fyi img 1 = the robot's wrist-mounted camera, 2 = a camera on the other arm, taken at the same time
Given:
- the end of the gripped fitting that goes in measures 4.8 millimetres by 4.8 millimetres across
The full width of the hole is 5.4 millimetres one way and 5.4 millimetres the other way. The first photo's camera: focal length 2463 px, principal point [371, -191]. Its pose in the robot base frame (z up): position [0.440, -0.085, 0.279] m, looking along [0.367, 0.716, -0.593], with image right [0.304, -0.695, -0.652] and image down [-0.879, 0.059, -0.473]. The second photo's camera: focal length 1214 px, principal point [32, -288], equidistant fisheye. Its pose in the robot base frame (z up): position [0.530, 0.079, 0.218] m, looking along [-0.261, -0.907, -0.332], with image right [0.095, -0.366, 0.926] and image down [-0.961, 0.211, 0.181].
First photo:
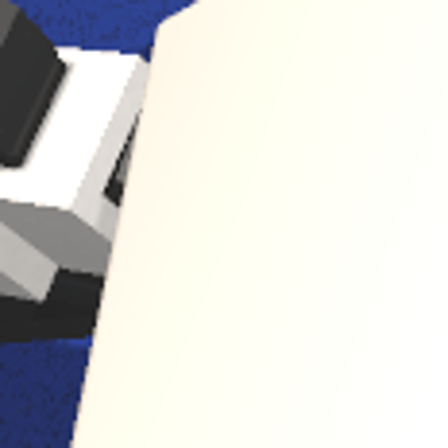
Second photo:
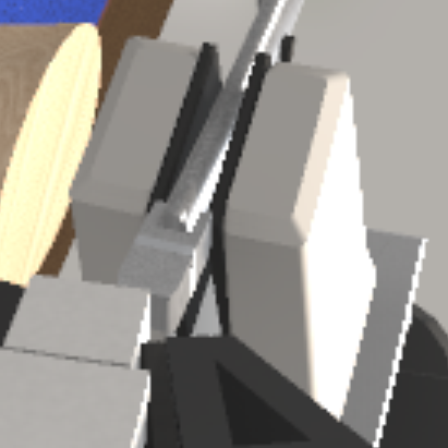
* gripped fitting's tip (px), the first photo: [157, 160]
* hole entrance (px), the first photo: [153, 171]
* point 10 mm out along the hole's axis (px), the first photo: [302, 192]
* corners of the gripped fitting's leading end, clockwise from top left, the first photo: [143, 105], [198, 144], [171, 216], [115, 177]
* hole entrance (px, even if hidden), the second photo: [89, 325]
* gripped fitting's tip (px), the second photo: [143, 309]
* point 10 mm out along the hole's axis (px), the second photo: [115, 244]
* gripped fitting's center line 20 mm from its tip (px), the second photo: [216, 153]
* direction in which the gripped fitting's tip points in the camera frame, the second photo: [-0.39, 0.30, -0.87]
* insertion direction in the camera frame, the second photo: [-0.24, 0.23, -0.94]
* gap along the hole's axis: 3 mm
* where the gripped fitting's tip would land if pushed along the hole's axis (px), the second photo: [135, 339]
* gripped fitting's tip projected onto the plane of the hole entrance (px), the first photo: [108, 154]

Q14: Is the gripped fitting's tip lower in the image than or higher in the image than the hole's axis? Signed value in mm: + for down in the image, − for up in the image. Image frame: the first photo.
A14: -1

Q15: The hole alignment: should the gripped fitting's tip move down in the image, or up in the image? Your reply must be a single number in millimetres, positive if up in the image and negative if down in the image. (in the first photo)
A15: -1

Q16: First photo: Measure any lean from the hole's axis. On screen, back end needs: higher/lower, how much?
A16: Lower, 8°

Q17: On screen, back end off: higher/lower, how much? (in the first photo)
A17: Higher, 8°

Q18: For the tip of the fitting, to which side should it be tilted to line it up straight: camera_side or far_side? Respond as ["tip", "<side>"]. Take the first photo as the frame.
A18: ["tip", "camera_side"]

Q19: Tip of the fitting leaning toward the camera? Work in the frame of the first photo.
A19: No

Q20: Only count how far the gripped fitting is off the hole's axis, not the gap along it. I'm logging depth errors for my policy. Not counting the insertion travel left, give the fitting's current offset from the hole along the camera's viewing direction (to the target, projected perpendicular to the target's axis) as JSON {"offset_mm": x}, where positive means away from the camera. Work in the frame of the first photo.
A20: {"offset_mm": -3}

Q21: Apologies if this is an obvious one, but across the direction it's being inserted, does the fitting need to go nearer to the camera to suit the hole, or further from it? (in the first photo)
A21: further

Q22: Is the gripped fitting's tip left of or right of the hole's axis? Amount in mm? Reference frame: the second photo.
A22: 3 mm right

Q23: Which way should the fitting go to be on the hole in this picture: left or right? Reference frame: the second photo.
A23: left
